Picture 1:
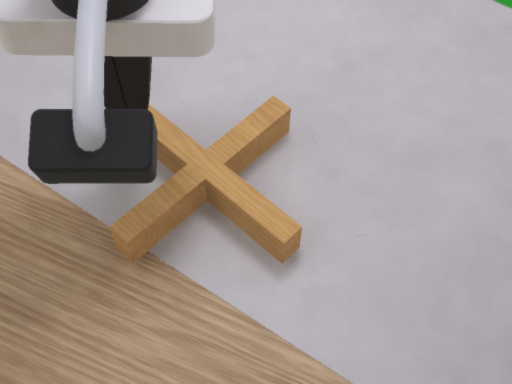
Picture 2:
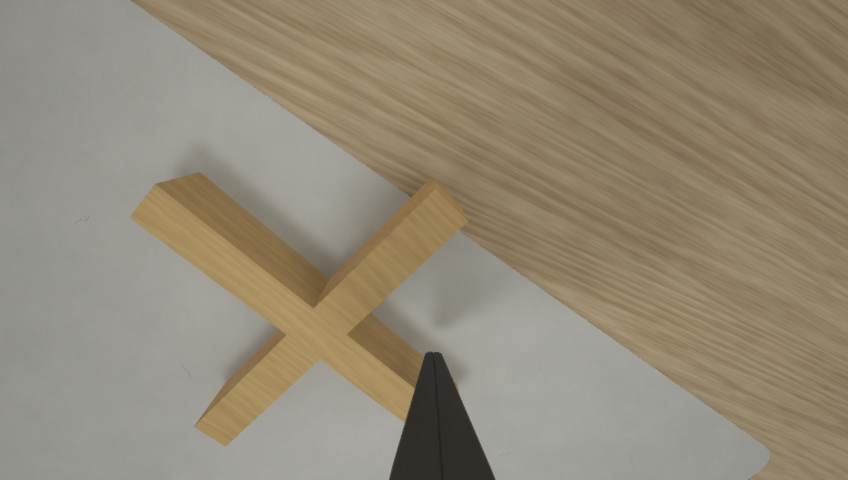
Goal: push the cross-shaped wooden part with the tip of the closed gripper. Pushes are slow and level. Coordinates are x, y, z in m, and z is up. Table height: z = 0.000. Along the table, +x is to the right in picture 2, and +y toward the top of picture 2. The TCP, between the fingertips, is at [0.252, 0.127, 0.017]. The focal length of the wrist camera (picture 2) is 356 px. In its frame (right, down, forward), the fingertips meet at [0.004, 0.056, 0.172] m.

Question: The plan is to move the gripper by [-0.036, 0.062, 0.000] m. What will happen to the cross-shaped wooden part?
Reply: It slides, and turns counterclockwise by about 20° (seen from above).
